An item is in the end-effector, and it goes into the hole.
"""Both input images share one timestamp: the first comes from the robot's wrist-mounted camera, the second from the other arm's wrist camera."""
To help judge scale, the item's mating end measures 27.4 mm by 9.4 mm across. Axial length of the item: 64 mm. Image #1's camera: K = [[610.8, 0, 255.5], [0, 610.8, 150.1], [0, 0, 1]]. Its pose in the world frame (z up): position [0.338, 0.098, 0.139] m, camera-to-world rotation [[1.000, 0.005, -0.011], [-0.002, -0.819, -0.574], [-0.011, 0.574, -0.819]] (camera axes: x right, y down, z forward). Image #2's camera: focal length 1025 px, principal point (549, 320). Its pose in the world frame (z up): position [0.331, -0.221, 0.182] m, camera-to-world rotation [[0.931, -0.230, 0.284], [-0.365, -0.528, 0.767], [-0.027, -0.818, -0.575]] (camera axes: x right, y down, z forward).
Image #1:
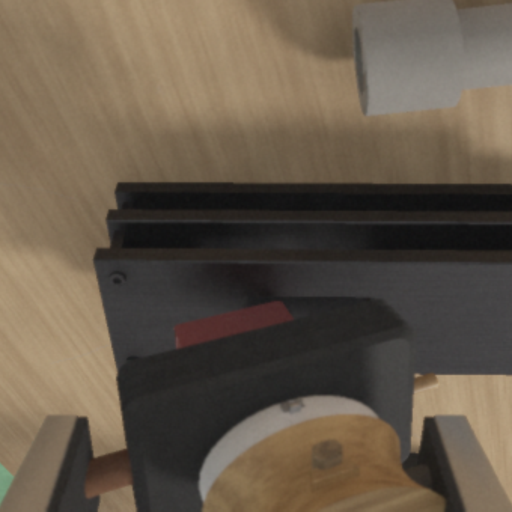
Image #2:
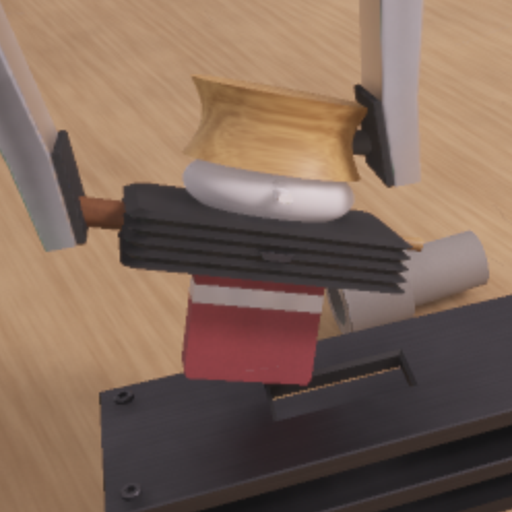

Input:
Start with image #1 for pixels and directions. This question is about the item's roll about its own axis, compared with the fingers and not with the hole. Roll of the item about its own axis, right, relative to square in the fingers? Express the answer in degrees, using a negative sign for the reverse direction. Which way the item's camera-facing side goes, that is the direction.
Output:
-3
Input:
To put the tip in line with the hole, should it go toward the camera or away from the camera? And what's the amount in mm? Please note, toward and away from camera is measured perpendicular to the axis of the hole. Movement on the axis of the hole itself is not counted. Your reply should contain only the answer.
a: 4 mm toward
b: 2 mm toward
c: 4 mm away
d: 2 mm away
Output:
c
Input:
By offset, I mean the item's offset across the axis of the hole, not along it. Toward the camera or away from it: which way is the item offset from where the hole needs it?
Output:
Toward
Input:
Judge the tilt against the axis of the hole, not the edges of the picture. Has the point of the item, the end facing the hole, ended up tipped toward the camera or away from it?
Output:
Away from it
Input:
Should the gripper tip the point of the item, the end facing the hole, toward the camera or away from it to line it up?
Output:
Toward the camera
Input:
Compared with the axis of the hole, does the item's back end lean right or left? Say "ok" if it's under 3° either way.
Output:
Right
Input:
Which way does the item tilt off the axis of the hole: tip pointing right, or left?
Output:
Left
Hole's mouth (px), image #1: (307, 316)
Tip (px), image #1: (229, 327)
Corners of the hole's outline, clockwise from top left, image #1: (247, 298), (371, 299), (365, 333), (247, 332)
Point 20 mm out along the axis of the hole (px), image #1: (312, 385)
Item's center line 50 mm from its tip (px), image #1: (311, 490)
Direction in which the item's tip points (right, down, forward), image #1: [-0.33, -0.31, 0.89]
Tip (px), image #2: (245, 374)
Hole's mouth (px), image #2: (340, 383)
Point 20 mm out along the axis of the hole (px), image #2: (327, 313)
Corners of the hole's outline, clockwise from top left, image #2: (268, 383), (398, 351), (412, 383), (277, 418)
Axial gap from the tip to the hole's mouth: 6 mm
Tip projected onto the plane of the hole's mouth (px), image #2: (251, 396)
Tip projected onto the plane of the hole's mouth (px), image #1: (230, 307)
